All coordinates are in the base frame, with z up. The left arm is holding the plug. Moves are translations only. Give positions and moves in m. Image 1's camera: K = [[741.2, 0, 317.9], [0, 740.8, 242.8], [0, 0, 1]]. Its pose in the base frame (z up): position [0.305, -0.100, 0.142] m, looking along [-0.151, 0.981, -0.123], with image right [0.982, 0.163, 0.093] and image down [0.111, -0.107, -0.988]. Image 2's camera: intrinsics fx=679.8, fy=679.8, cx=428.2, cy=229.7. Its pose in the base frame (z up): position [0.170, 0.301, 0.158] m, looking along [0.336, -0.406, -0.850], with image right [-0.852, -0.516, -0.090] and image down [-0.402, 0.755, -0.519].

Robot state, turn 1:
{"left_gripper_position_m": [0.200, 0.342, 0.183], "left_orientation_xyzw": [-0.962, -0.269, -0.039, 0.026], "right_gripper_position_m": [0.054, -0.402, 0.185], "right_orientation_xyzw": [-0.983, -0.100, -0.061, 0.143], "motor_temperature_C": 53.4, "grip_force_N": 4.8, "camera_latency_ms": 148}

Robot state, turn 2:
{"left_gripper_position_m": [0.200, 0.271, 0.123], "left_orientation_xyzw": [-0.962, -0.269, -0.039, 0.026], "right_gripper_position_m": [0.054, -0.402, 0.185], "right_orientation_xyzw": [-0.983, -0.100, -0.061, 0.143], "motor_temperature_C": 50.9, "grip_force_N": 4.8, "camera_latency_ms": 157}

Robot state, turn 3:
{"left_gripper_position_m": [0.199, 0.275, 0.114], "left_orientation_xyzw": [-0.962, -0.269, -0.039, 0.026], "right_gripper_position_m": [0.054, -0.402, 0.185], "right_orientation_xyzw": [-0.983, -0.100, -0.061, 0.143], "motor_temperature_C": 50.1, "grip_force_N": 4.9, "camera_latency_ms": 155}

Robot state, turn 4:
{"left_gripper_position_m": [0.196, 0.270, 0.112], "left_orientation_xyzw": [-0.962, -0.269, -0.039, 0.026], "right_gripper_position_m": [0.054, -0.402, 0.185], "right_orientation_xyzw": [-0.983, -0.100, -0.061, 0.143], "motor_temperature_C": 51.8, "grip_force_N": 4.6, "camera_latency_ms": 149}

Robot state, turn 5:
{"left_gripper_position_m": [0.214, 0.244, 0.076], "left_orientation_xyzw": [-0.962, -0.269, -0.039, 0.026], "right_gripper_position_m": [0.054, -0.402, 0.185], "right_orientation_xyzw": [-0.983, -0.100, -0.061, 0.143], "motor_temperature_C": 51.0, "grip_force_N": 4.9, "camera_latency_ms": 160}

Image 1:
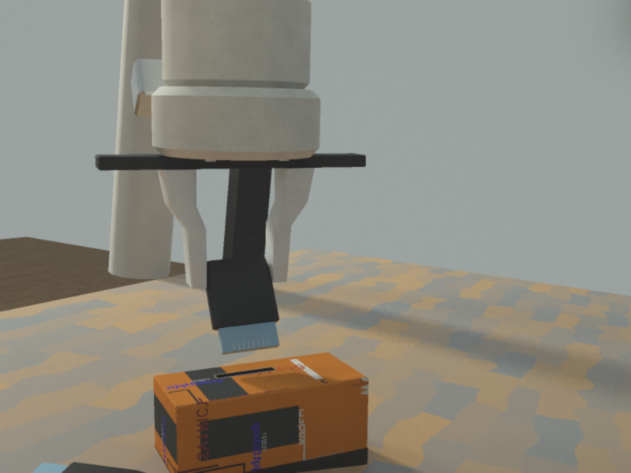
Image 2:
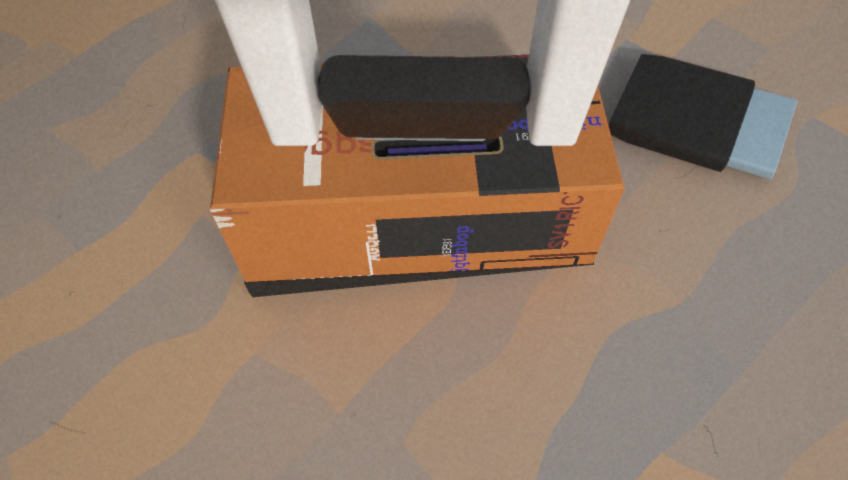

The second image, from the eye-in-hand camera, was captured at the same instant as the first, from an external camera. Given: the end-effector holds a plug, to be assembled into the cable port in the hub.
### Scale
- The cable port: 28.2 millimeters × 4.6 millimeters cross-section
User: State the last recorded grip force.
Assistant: 4.9 N
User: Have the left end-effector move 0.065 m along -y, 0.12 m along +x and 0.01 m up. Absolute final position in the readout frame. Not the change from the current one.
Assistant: [0.334, 0.179, 0.086]
